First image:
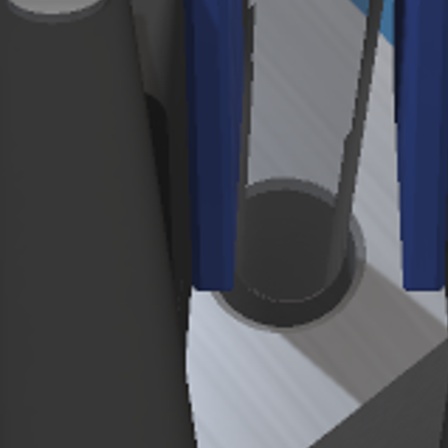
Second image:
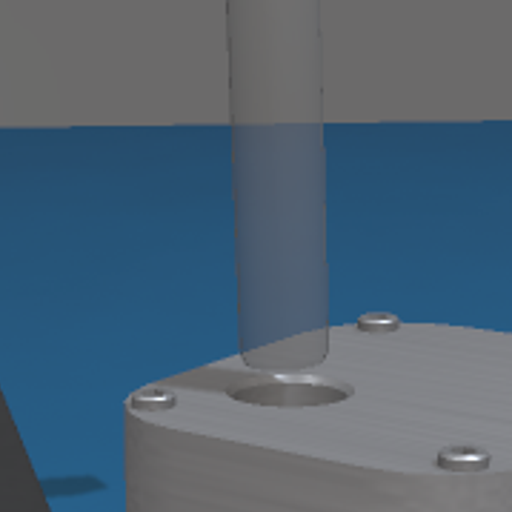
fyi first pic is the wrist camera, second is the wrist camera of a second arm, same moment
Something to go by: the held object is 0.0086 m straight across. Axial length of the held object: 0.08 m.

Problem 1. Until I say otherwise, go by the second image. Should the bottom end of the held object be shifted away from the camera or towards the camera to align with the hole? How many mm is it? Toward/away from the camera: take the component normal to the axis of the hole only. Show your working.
The second image: tip at (284, 360), hole at (289, 390)
The first image: tip at (287, 252), hole at (283, 254)
Let g be the gap along the axis, d the offset away from the second image's camera, and s the offset to the right in the second image
s ≈ -0.5 mm
In the second image it looks 3.0 mm out along the axis: 0.97 g + 0.26 d = 3.0
In the first image it looks 0.1 mm out along the axis: 0.35 g - 0.89 d + 0.3 s = 0.1
Solving: g = 2.9 mm, d = 0.8 mm
Final answer: Towards, 0.8 mm
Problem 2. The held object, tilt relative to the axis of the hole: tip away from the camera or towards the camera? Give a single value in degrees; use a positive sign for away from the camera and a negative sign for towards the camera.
1
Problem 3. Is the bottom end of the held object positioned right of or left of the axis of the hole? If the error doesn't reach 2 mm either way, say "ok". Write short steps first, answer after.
Tip at (284, 360), hole at (289, 390)
Gap along the axis ≈ 2.9 mm
Pushed straight in, it lands at (284, 388)
Its miss has a component of 5.7 px left
Scale that way ≈ 10.36 px/mm
Offset = 5.7 / 10.36 = 0.6 mm
Final answer: ok
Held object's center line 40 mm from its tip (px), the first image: (309, 18)
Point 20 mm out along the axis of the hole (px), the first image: (279, 153)
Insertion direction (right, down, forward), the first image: [0.00, 0.47, 0.88]
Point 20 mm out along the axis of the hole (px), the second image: (292, 189)
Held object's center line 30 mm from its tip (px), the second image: (274, 54)
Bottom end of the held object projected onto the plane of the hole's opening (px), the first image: (287, 265)
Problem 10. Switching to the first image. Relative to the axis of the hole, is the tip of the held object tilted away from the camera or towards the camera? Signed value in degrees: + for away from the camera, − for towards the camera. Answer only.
0
